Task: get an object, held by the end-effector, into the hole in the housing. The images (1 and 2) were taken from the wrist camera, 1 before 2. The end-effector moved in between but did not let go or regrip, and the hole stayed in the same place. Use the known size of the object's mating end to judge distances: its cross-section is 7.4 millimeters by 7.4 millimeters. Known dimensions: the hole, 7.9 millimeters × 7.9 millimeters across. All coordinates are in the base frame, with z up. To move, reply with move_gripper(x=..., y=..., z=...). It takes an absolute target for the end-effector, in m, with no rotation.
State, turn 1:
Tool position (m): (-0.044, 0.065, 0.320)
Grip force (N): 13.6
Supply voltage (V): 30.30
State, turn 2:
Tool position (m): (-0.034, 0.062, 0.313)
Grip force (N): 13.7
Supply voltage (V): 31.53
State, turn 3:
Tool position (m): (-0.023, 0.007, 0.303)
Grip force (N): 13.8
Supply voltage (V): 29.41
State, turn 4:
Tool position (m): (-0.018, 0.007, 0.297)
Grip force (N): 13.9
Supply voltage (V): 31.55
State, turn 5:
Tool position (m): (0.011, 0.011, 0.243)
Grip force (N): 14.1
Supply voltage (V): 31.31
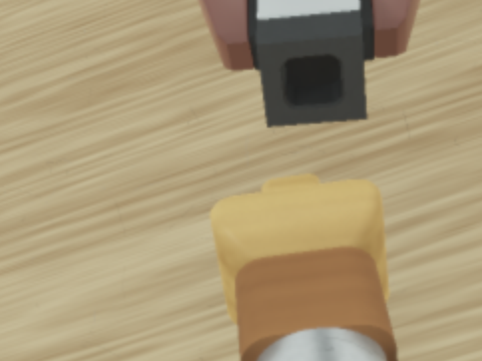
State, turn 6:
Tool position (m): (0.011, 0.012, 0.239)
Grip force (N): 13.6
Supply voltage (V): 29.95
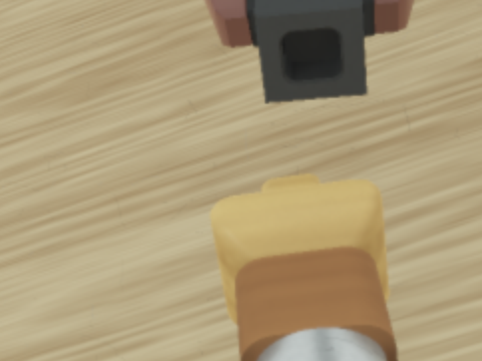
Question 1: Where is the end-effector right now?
(0.011, 0.012, 0.239)
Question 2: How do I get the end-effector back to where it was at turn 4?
move_gripper(x=-0.018, y=0.007, z=0.297)
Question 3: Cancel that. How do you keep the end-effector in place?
move_gripper(x=0.011, y=0.012, z=0.239)
